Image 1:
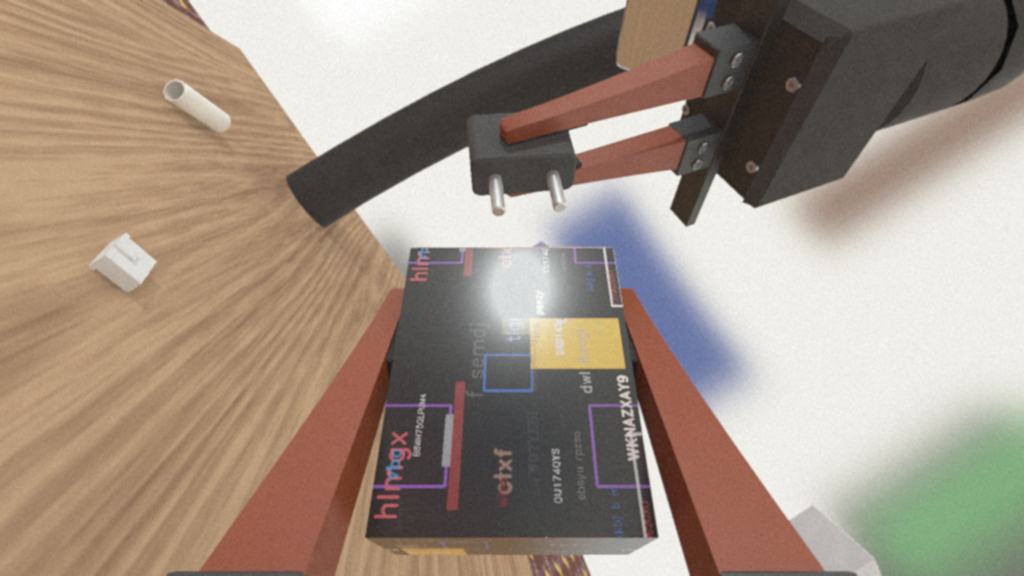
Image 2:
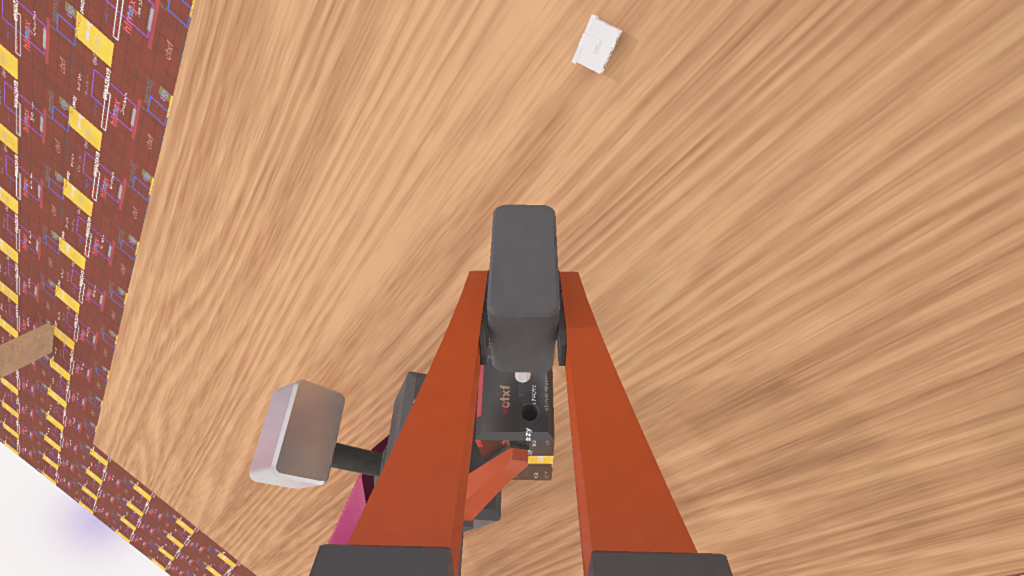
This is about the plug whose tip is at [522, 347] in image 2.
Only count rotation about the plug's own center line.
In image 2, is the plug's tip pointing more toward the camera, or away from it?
Away
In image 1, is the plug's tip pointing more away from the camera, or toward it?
Toward
